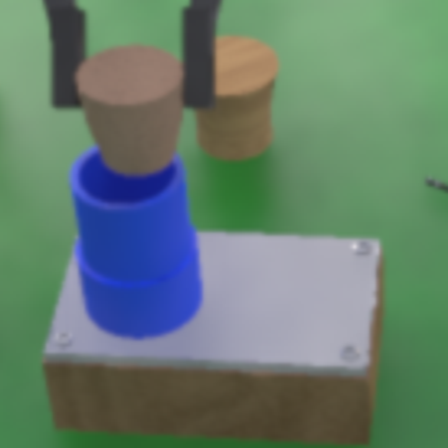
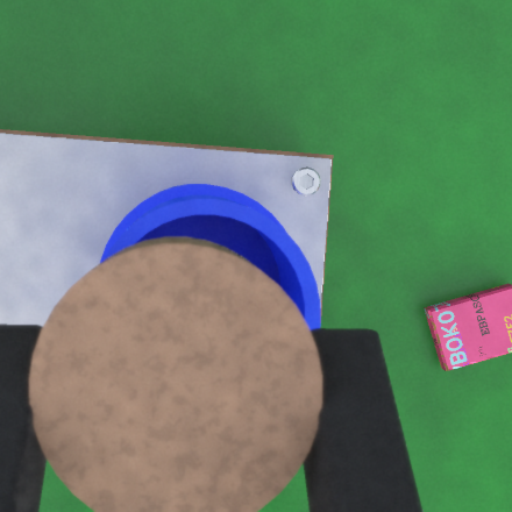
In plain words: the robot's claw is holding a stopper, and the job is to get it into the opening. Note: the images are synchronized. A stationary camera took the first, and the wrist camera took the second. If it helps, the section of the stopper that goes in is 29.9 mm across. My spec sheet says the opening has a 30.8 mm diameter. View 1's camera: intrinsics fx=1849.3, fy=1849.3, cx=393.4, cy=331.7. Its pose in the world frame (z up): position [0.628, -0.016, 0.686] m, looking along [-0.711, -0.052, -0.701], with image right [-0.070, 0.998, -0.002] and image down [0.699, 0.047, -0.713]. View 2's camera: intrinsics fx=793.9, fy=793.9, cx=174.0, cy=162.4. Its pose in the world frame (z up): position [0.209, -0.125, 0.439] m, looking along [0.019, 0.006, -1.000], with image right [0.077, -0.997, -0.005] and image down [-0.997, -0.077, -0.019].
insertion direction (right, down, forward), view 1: [0.00, 0.71, 0.70]
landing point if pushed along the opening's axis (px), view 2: (176,319)
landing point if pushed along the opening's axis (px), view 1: (141,171)

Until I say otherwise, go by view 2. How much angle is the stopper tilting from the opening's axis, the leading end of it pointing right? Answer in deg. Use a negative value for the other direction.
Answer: 0

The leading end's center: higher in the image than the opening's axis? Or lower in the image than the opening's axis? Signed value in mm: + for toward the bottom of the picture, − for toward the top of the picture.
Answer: 0.7

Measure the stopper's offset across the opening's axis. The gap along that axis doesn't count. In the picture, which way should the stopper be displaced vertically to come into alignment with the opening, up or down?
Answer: Up
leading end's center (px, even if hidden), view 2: (176,328)
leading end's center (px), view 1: (139,153)
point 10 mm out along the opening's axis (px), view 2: (207,326)
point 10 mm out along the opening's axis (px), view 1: (123,147)
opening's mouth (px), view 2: (205,314)
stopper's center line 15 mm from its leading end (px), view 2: (176,355)
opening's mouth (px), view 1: (127,172)
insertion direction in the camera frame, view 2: [0.00, 0.02, 1.00]
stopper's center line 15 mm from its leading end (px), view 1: (134,113)
